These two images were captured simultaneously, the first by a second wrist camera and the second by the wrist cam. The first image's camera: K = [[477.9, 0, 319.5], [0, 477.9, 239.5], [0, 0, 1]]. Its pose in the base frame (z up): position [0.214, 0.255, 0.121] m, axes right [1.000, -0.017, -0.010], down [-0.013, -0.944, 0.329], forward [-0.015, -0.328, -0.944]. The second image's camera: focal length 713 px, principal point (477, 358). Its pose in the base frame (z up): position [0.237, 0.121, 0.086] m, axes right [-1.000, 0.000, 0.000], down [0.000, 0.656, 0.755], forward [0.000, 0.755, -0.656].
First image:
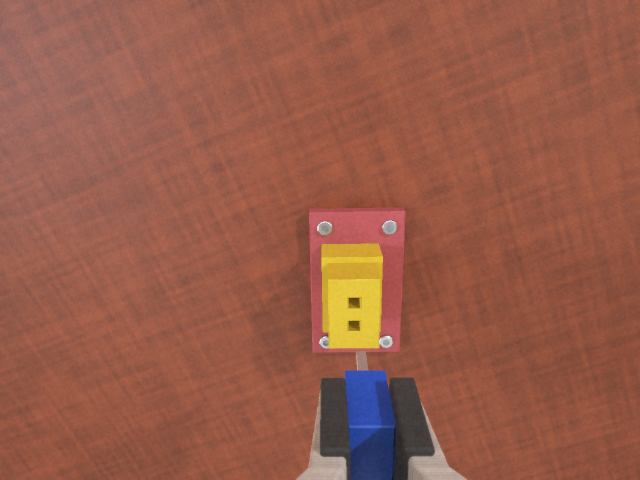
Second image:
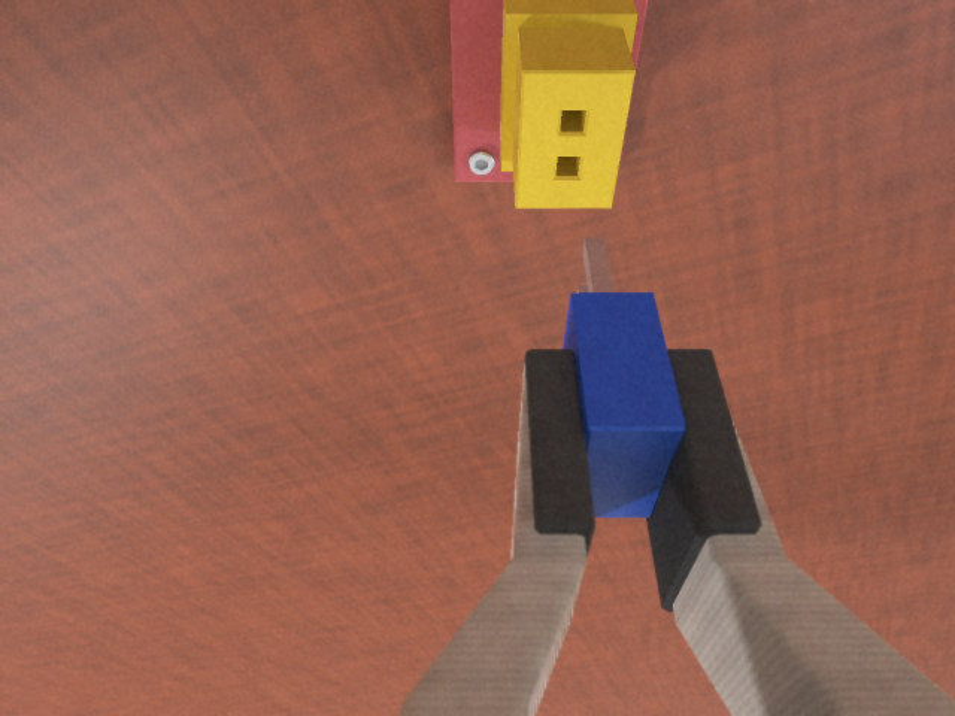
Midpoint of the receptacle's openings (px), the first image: (354, 315)
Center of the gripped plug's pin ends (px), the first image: (360, 368)
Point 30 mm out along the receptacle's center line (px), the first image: (361, 371)
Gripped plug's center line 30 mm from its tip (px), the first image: (370, 457)
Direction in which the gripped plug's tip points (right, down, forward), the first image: [0.02, -0.33, 0.94]
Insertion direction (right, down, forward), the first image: [0.01, -0.33, 0.94]
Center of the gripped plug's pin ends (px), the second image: (589, 269)
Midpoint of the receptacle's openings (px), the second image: (570, 146)
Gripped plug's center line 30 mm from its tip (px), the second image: (621, 466)
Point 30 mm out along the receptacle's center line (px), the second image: (590, 276)
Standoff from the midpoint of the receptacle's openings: 28.5 mm
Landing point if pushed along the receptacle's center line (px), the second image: (570, 146)
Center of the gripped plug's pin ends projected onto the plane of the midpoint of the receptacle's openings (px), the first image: (354, 315)
